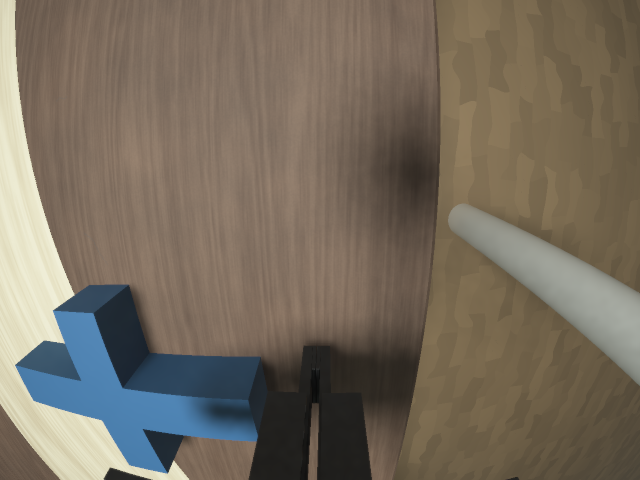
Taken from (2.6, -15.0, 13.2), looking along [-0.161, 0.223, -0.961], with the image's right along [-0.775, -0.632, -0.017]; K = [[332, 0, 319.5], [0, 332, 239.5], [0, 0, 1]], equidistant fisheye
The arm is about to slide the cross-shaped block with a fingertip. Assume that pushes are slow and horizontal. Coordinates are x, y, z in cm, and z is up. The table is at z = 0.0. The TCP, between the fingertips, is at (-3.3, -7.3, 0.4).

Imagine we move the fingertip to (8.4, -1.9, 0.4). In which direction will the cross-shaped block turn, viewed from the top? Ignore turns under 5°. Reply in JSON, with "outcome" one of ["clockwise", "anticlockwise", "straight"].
{"outcome": "anticlockwise"}

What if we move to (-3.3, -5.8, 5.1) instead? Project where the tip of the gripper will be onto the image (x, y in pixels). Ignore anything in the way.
(289, 455)

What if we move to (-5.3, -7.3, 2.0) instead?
(350, 404)
